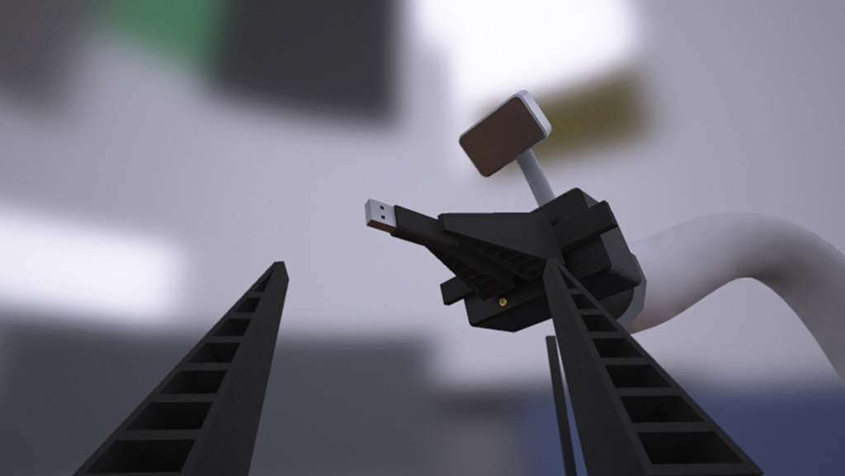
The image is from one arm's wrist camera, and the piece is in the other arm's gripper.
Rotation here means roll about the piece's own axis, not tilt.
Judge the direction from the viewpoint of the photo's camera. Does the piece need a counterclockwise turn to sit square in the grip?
no
